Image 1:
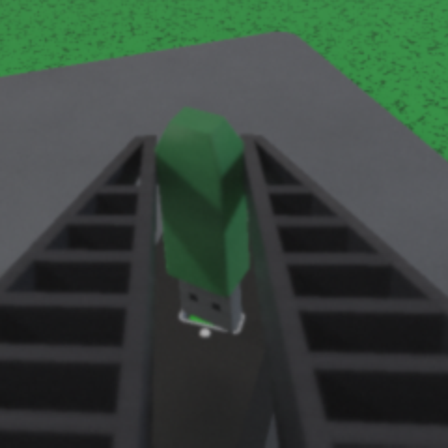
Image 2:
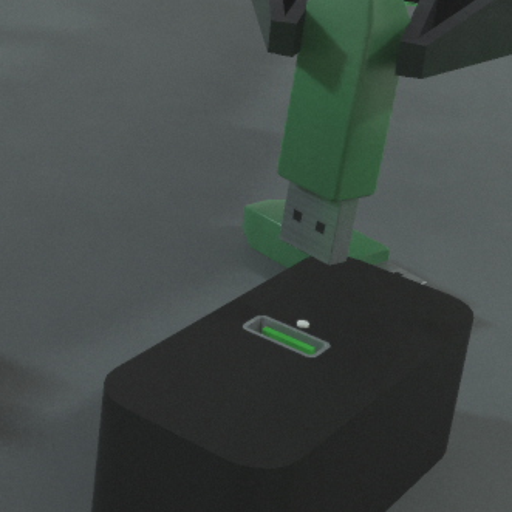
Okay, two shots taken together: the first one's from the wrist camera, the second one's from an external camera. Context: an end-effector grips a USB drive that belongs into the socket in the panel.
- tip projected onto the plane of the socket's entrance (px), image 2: (303, 307)
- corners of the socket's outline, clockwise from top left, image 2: (245, 327), (262, 316), (327, 344), (311, 356)
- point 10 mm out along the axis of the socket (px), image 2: (294, 281)
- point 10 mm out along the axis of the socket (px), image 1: (210, 281)
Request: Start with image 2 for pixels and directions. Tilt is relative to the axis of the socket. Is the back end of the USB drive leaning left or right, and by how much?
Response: Right, 2°
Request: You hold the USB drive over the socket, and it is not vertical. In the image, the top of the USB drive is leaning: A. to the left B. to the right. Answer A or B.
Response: B
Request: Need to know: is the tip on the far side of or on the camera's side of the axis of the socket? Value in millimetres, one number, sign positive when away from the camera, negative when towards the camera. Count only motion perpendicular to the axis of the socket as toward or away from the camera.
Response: 11
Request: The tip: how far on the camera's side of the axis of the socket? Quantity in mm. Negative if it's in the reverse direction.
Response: -11
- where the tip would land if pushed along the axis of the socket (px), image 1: (213, 356)
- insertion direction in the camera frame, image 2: [-0.09, 0.93, 0.35]
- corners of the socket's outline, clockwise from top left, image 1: (187, 302), (241, 315), (236, 331), (181, 318)
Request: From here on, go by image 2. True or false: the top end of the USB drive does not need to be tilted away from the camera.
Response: True
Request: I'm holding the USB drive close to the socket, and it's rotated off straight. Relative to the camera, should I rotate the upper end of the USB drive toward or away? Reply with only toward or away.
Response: toward
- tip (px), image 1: (211, 315)
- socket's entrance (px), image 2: (286, 336)
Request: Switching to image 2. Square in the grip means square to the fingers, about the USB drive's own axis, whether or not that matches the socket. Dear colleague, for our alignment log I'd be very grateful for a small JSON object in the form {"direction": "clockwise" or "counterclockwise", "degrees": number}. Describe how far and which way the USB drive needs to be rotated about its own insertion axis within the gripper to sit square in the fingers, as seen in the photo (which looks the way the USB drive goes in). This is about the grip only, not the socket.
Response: {"direction": "counterclockwise", "degrees": 31}
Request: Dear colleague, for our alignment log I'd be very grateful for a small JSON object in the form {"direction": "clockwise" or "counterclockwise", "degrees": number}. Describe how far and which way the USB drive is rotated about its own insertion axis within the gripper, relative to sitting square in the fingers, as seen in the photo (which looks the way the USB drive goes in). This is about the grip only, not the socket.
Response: {"direction": "clockwise", "degrees": 31}
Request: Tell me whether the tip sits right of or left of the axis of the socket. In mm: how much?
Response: right, 2 mm
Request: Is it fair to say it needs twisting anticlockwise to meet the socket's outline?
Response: Yes
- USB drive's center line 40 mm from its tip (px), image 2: (356, 22)
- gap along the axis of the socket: 11 mm
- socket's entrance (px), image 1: (211, 316)
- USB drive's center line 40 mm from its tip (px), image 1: (199, 155)
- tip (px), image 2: (311, 250)
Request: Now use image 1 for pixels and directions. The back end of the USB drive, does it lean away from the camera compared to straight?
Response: No
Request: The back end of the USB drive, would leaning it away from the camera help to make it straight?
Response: Yes
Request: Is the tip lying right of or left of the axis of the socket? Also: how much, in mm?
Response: 0 mm
